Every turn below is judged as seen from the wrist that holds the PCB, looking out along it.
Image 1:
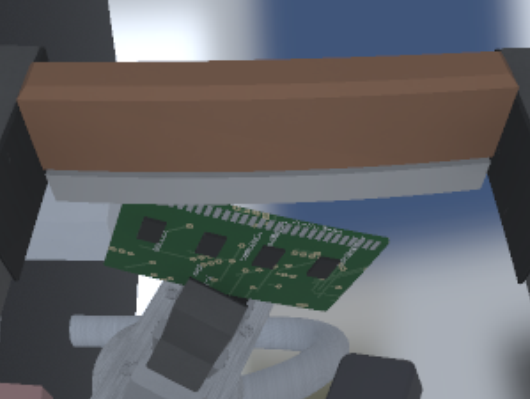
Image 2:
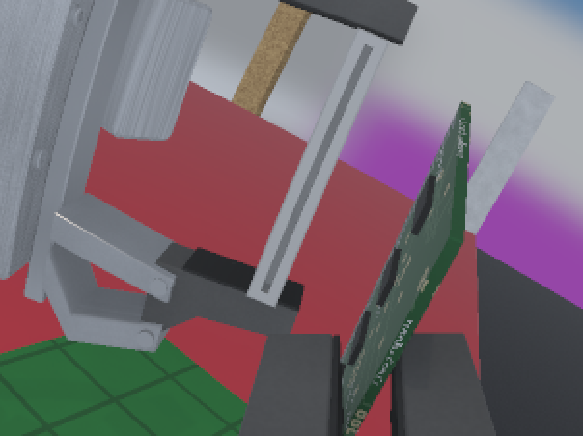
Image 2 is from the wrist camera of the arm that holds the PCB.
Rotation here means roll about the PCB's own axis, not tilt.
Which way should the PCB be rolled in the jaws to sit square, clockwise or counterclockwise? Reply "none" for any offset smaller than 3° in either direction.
counterclockwise
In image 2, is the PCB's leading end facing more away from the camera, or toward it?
away
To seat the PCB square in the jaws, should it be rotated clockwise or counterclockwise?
counterclockwise
